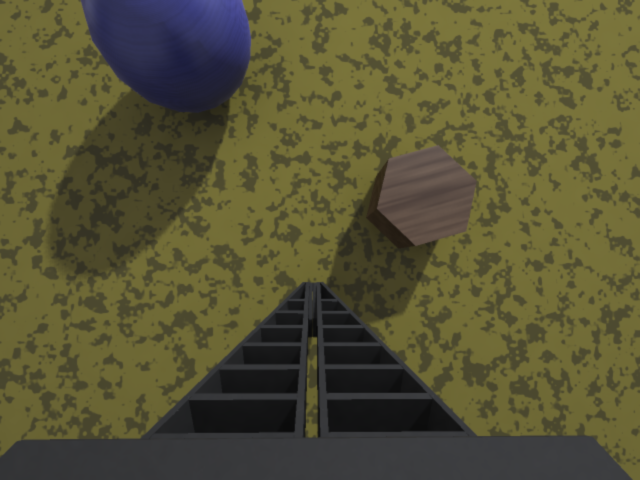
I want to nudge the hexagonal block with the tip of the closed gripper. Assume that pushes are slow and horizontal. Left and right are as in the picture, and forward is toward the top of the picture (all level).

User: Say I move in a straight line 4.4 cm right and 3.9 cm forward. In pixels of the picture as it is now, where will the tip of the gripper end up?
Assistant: (393, 218)

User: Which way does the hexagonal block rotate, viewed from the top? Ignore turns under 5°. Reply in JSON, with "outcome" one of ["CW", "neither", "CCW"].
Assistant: {"outcome": "neither"}
